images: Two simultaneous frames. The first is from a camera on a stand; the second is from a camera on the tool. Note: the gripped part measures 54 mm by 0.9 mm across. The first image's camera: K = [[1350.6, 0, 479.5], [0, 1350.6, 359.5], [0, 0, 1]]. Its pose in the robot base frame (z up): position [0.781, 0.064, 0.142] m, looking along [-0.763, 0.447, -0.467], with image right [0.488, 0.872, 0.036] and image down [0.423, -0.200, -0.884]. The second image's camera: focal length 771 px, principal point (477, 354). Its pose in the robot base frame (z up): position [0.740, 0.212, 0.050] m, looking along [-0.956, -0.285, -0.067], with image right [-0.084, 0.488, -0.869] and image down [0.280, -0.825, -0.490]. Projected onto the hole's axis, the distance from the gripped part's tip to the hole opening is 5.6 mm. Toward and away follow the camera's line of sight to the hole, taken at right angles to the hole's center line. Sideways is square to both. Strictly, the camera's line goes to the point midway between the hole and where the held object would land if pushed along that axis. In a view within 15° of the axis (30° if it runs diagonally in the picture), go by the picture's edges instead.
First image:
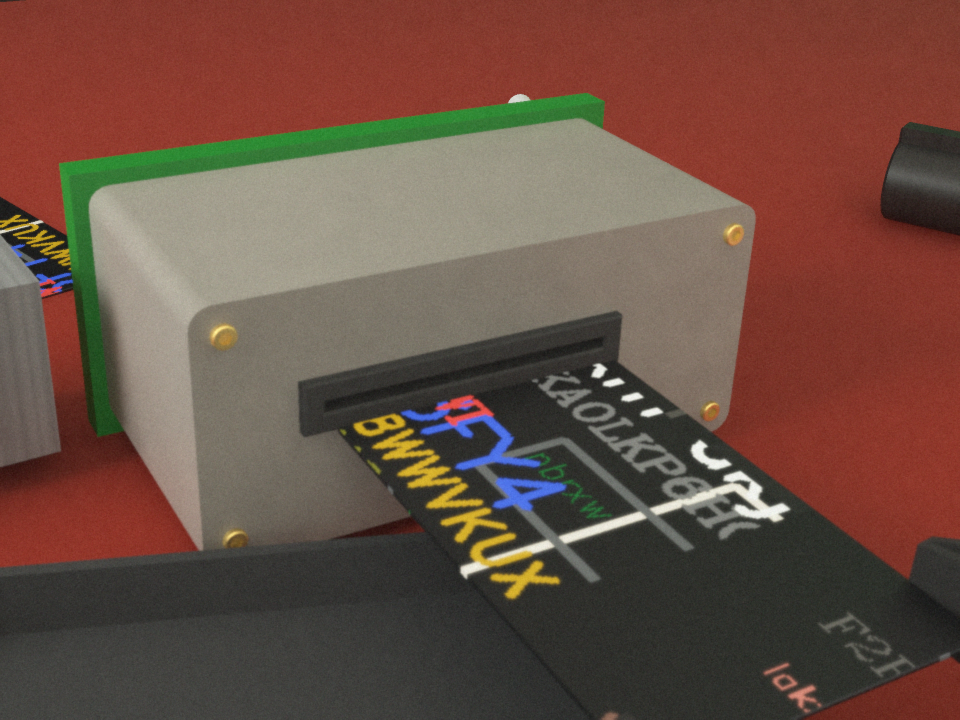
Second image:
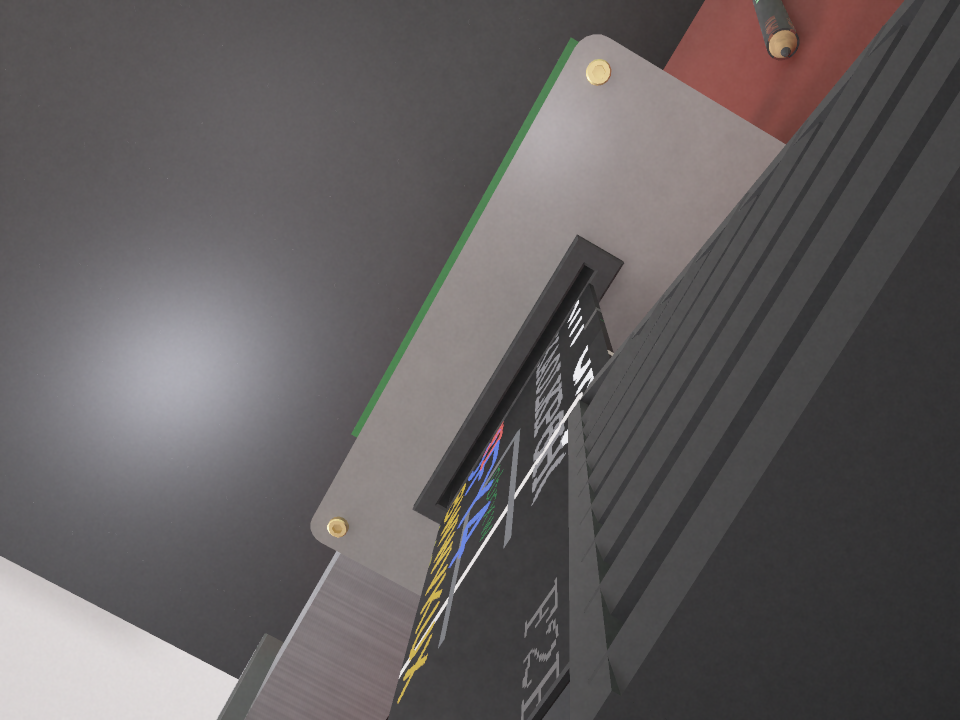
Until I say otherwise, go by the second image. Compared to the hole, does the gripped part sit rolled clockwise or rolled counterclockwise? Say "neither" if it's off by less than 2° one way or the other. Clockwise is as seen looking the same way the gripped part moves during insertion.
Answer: neither
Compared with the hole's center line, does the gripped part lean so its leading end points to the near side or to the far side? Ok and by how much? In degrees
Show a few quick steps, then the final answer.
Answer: Leading end at (512, 411)
50 mm back along its center line: (495, 558)
If it were straight, that would be at (495, 558)
The difference has a component of 0.0 px to the near side
At about 7.42 px/mm, that's 0.0 / 7.42 = 0.0 mm
Its tail end leans asin(0.0 / 50) = 0° that way
Final answer: 0°
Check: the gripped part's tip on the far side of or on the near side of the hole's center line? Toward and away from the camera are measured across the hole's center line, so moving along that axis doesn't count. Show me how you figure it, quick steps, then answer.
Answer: The second image: leading end at (512, 411), hole at (511, 394)
The first image: leading end at (483, 393), hole at (472, 373)
Let g be the gap along the axis, d the offset away from the second image's camera, and s the offset to the right in the second image
s ≈ 0.5 mm
In the second image it looks 3.0 mm out along the axis: 0.33 g + 0.94 d = 3.0
In the first image it looks 3.6 mm out along the axis: 0.65 g - 0.25 d + 0.72 s = 3.6
Solving: g = 5.5 mm, d = 1.3 mm
Final answer: far side
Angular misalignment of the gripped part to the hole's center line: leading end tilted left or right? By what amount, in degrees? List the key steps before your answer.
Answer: Leading end at (512, 411)
50 mm back along its center line: (495, 558)
If it were straight, that would be at (495, 558)
The difference has a component of 0.0 px left
At about 8.42 px/mm, that's 0.0 / 8.42 = 0.0 mm
Its tail end leans asin(0.0 / 50) = 0° that way
Final answer: 0°
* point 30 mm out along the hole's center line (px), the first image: (565, 456)
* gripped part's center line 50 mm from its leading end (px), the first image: (655, 549)
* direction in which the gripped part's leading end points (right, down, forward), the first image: [-0.49, -0.42, 0.76]
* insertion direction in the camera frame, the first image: [-0.49, -0.42, 0.76]
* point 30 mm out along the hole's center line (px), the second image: (503, 460)
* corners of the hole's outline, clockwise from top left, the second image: (583, 267), (593, 272), (447, 508), (438, 503)
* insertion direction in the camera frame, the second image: [0.08, -0.28, 0.96]
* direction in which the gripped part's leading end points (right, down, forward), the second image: [0.08, -0.28, 0.96]
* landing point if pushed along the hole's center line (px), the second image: (513, 400)
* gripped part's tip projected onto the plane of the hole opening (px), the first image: (467, 379)
